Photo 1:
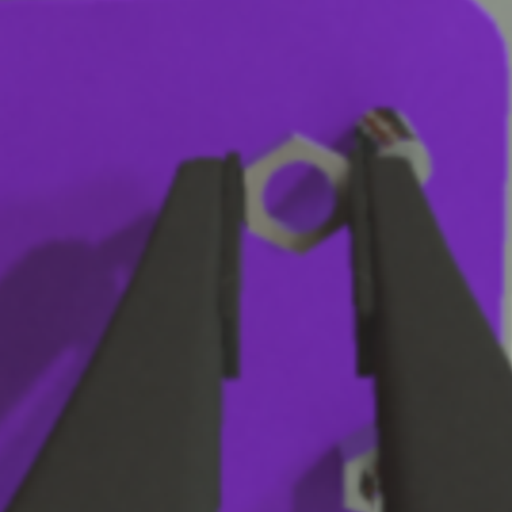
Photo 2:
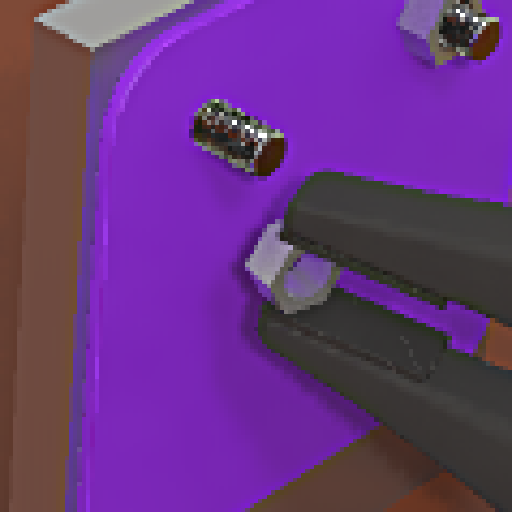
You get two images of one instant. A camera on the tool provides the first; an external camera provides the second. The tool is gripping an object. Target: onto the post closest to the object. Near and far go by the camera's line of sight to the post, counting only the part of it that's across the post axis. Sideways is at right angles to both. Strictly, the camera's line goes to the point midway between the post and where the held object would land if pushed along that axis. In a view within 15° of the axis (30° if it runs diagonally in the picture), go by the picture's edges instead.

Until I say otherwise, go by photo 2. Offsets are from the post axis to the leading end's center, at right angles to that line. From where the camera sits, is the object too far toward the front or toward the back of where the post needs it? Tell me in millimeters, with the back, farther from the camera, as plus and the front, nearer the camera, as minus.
+7 mm
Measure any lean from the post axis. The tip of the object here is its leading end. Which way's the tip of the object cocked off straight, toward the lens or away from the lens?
Away
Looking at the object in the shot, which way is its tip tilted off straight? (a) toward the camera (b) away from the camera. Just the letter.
b
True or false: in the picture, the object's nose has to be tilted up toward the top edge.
False
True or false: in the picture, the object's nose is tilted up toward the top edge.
True
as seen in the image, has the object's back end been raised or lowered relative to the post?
it's been lowered.
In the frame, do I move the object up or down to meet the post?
up
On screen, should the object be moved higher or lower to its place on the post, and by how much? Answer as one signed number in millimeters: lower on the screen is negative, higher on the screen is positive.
+9 mm
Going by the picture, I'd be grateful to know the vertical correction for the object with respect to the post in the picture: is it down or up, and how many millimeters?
Up, 9 mm
